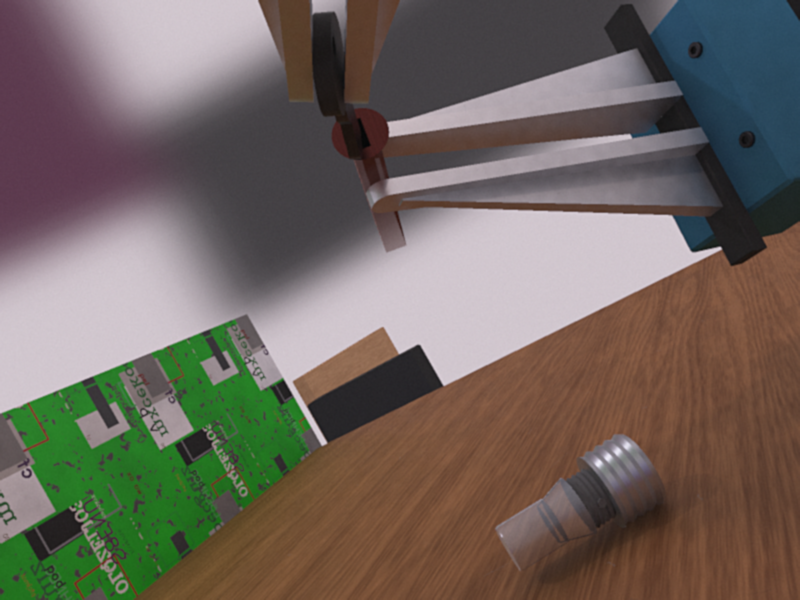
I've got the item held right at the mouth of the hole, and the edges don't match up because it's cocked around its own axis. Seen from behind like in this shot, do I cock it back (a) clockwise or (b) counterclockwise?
b

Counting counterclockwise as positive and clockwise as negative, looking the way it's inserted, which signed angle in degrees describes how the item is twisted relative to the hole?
-17.6°

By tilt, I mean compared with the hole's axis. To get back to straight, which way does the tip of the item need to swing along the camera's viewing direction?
Toward the camera

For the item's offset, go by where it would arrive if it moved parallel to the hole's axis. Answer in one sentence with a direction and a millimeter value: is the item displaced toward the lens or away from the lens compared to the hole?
It is displaced 5 mm toward the lens.

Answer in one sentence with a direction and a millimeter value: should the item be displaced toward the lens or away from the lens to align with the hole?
It should be displaced 5 mm away from the lens.

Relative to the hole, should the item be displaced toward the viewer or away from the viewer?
Away from the viewer

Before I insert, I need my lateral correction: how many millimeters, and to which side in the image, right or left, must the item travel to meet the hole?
2 mm, right
